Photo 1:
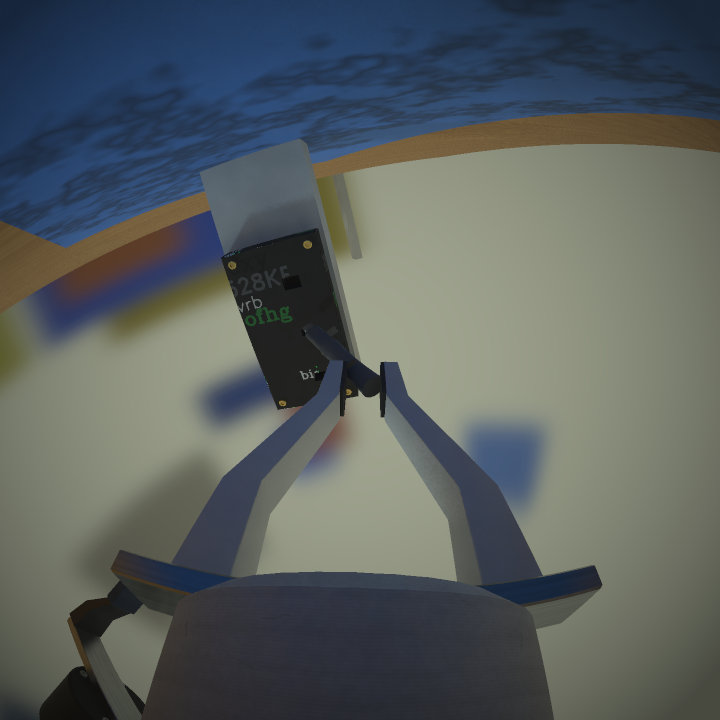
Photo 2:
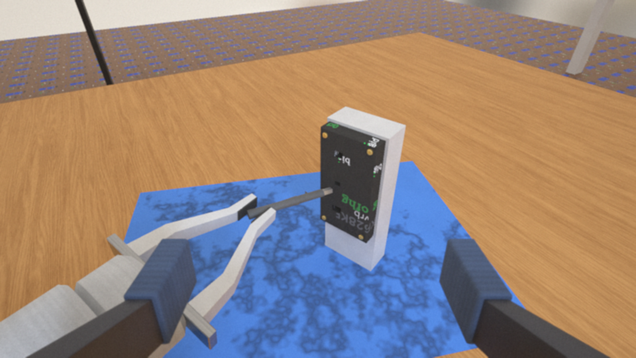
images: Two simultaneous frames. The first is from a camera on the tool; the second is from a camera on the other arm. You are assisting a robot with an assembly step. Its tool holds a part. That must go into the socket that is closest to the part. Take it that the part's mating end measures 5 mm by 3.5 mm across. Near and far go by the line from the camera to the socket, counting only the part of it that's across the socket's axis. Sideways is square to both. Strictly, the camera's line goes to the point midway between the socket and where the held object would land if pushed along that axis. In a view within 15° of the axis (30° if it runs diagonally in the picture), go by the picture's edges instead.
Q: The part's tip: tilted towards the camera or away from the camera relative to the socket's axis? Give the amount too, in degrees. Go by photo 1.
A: Away, 14°

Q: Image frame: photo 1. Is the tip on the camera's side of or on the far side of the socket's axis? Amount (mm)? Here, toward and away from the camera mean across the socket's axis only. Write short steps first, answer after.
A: Photo 1: tip at [307, 327], socket at [306, 332]
Photo 2: tip at [331, 189], socket at [337, 183]
Let g be the gap along the axis, d the offset away from photo 1's camera, and s the offset to the right in photo 1
s ≈ -0.2 mm
In photo 1 it looks -2.6 mm out along the axis: 0.43 g + 0.9 d = -2.6
In photo 2 it looks 7.4 mm out along the axis: 0.75 g - 0.66 d + 0.06 s = 7.4
Solving: g = 5.2 mm, d = -5.4 mm
So: Camera's side, 5.4 mm

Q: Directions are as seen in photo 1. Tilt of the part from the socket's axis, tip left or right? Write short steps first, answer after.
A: Tip at [307, 327]
50 mm back along its center line: [345, 361]
If it were straight, that would be at [293, 376]
The difference has a component of 46.2 px right
At about 2.43 px/mm, that's 46.2 / 2.43 = 19.0 mm
Its tail end leans asin(19.0 / 50) = 22° that way, so its tip points left
So: Left
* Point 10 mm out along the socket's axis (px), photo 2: [330, 189]
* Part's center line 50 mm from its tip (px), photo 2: [277, 206]
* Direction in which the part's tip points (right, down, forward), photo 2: [0.90, -0.26, 0.36]
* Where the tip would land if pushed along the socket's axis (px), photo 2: [334, 186]
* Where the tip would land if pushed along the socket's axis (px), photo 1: [308, 323]

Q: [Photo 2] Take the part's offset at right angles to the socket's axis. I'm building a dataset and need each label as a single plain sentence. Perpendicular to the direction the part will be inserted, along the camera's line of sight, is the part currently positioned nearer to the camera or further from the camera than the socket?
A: It is positioned further from the camera.

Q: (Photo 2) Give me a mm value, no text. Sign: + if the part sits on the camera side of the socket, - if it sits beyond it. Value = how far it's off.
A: -5.3
